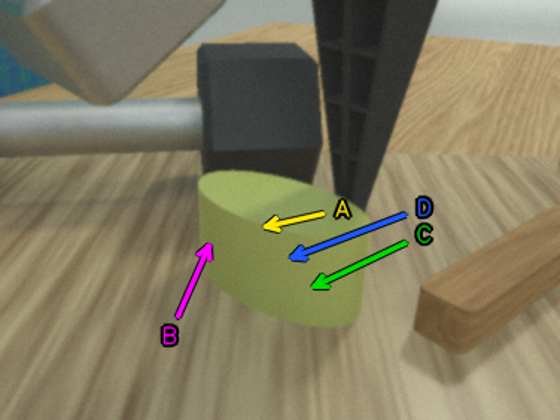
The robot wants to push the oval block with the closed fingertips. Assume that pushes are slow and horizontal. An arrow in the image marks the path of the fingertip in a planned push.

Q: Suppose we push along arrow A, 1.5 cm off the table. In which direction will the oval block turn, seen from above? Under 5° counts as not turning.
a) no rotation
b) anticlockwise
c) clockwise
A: b
